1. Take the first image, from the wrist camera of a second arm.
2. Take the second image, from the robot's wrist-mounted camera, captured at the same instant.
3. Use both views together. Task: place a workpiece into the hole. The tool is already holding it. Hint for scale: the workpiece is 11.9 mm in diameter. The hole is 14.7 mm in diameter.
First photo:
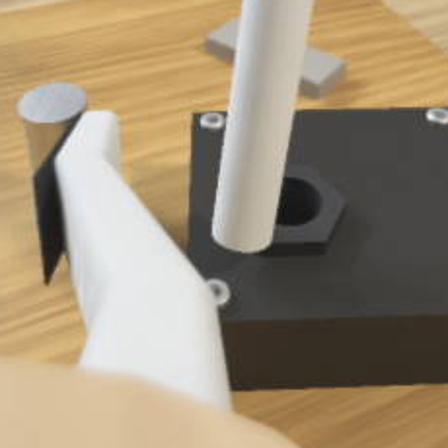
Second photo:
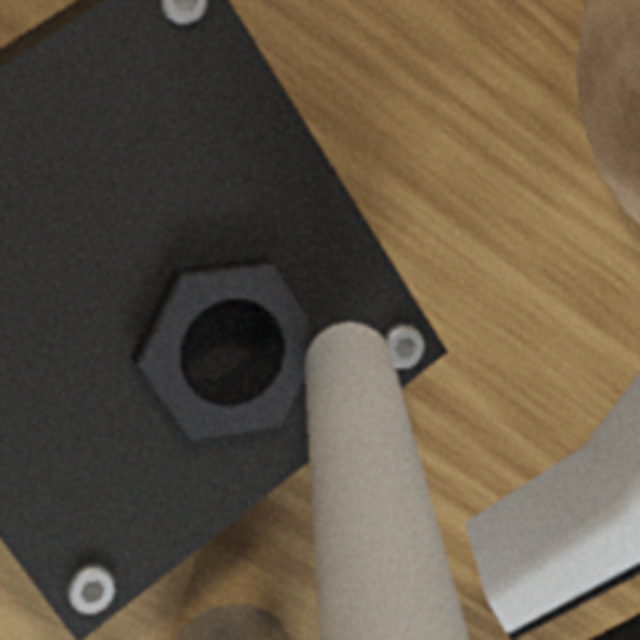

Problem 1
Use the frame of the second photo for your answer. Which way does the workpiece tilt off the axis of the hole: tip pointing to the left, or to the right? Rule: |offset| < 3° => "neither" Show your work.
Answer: Tip at (349, 366)
50 mm back along its center line: (373, 517)
If it were straight, that would be at (517, 493)
The difference has a component of 136.0 px to the left
At about 9.22 px/mm, that's 136.0 / 9.22 = 14.8 mm
Its rear end leans asin(14.8 / 50) = 17° that way, so its tip points to the right
=> right
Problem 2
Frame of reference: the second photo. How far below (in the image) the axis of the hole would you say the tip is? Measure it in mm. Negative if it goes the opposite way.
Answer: +2.6
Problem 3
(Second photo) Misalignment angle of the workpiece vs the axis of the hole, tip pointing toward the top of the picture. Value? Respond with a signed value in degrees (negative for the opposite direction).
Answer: +1
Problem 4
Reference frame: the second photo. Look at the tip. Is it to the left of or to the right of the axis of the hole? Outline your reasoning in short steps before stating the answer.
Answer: Tip at (349, 366), hole at (233, 352)
Gap along the axis ≈ 2.9 mm
Pushed straight in, it lands at (341, 360)
Its miss has a component of 109.3 px to the right
Scale that way ≈ 7.07 px/mm
Offset = 109.3 / 7.07 = 15.5 mm
=> right
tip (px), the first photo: (241, 234)
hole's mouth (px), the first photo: (288, 200)
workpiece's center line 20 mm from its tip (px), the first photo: (255, 143)
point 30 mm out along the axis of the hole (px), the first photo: (295, 88)
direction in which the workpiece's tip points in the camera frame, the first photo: [-0.13, 0.92, 0.36]
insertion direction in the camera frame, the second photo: [-0.35, -0.04, 0.94]
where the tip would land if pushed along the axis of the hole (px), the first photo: (241, 243)
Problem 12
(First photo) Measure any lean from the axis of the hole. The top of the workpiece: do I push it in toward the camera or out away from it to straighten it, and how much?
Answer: In toward the camera, 16 degrees
